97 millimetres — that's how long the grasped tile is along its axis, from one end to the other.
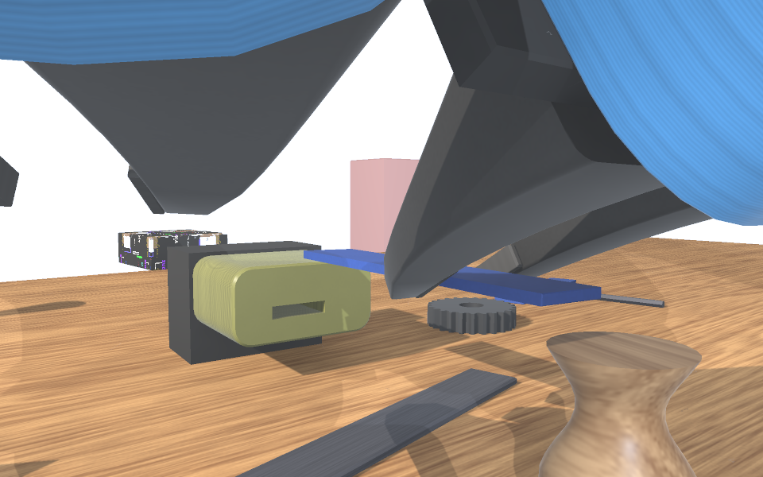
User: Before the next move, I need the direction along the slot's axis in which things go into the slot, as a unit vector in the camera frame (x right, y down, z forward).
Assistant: [-0.56, -0.05, 0.83]

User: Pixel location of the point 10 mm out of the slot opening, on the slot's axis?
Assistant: (313, 314)

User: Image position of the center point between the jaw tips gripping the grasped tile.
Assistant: (446, 284)

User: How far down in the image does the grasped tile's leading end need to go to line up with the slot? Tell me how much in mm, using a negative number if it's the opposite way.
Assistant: 20.5

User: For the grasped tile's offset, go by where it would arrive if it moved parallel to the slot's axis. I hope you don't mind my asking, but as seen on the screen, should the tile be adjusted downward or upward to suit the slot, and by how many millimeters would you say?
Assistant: Downward, 20.5 mm

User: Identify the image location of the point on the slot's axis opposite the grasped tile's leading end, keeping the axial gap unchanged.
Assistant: (312, 314)

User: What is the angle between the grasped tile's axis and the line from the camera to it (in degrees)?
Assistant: 30°

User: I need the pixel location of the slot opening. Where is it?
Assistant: (299, 309)

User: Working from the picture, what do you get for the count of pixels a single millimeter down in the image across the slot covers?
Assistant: 3.0

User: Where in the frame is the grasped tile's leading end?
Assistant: (327, 253)

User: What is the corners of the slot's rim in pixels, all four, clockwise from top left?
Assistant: (272, 306), (325, 300), (325, 312), (272, 319)

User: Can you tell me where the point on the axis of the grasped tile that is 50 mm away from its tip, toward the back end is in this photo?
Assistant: (422, 270)
